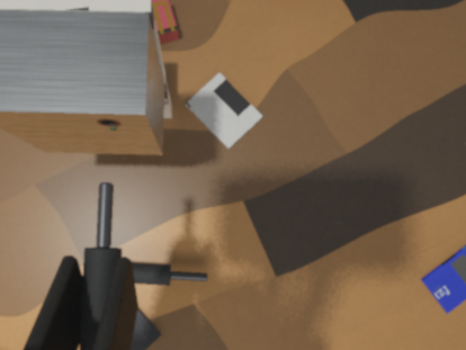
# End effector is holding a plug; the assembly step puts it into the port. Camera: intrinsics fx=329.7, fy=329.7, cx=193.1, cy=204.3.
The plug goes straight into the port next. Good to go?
Yes. It's lined up and straight, so push it straight in.
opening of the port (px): (108, 122)
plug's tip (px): (106, 183)
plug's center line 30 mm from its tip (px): (101, 292)
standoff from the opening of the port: 17.1 mm
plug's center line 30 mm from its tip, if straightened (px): (101, 292)
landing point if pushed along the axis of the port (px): (109, 122)
